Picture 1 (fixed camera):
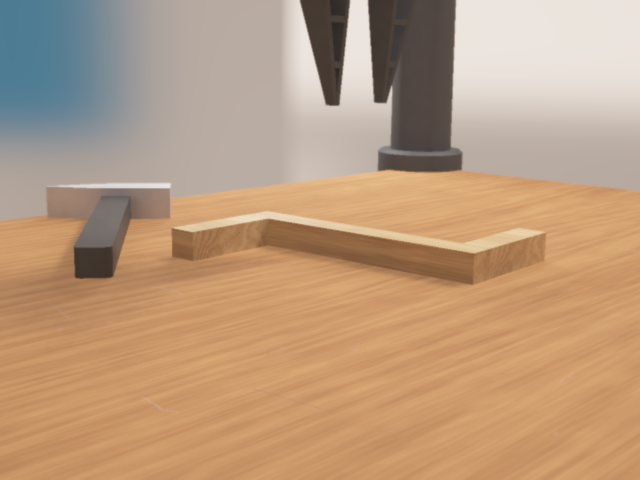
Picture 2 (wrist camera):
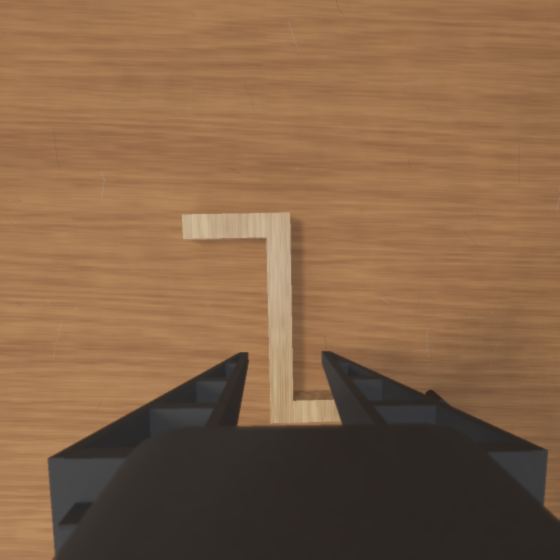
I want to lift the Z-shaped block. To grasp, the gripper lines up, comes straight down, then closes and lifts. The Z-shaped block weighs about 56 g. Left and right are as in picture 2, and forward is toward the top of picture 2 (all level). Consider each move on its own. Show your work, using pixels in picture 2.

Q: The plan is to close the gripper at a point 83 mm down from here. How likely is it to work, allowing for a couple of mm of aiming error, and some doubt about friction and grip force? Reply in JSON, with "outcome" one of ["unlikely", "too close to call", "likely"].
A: Open fingertips: (257, 322) and (305, 321)
Their height above the table: 8 mm
Way in: clear.
The fingers overlap it by 10 mm from their tips.
Width at the pads: 17 mm
Once gripped, the pads press on it head-on.
Weight: about 56 g
Center of mass: (279, 318), 3 mm horizontally from the middle of where it's gripped
The pads can hold that.
Answer: {"outcome": "likely"}

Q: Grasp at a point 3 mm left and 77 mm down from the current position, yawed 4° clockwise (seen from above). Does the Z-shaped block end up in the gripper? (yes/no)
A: Open fingertips: (252, 321) and (301, 324)
Their height above the table: 14 mm
Way in: clear.
The fingers overlap it by 4 mm from their tips.
Width at the pads: 18 mm
Once gripped, the pads press on it about 5° from head-on.
Weight: about 56 g
Center of mass: (279, 318), 3 mm horizontally from the middle of where it's gripped
The pads can hold that.
Answer: yes

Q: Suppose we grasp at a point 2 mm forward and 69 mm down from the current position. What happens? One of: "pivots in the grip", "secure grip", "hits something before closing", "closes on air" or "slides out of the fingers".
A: Open fingertips: (256, 323) and (307, 323)
Their height above the table: 22 mm
Way in: clear.
Between the pads: nothing. They close 4 mm short of it.
Answer: closes on air

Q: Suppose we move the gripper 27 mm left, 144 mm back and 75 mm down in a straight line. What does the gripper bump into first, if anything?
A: Path of the gripper's tip: (285, 356) to (249, 494)
Height above the table: 91 mm to 16 mm
Nothing is in the way.
Answer: Nothing

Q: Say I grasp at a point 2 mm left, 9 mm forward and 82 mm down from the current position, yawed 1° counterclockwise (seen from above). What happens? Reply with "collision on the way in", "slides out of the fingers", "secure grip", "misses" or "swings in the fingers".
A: Open fingertips: (255, 311) and (303, 310)
Their height above the table: 9 mm
Way in: clear.
The fingers overlap it by 8 mm from their tips.
Width at the pads: 17 mm
Once gripped, the pads press on it head-on.
Weight: about 56 g
Center of mass: (279, 318), 7 mm horizontally from the middle of where it's gripped
The pads can hold that.
Answer: secure grip

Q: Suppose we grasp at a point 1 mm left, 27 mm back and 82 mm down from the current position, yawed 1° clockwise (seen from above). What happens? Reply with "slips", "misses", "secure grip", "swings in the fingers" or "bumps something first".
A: Open fingertips: (256, 353) and (303, 354)
Their height above the table: 8 mm
Way in: clear.
The fingers overlap it by 9 mm from their tips.
Width at the pads: 17 mm
Once gripped, the pads press on it head-on.
Weight: about 56 g
Center of mass: (279, 318), 30 mm horizontally from the middle of where it's gripped
The pads can hold that.
Answer: secure grip
